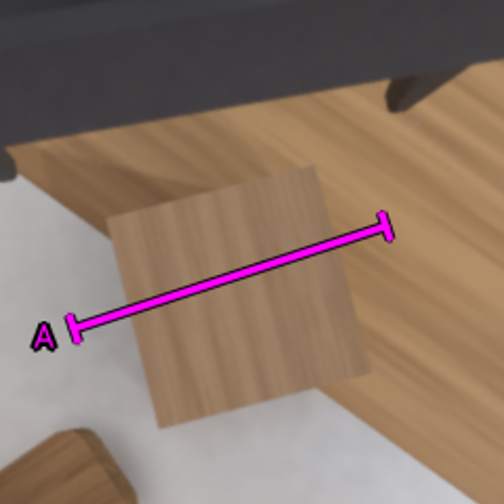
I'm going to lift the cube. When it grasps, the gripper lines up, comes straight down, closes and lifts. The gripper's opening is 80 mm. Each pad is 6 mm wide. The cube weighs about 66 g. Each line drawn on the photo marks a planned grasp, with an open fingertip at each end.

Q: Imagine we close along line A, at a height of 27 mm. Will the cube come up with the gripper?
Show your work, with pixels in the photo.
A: Open fingertips: [73, 328] and [385, 226]
Way in: clear.
The fingers overlap it by 21 mm from their tips.
Width at the pads: 47 mm
Once gripped, the pads press on it head-on.
Weight: about 66 g
Center of mass: [238, 306], 7 mm horizontally from the middle of where it's gripped
The pads can hold that.
Answer: Yes.
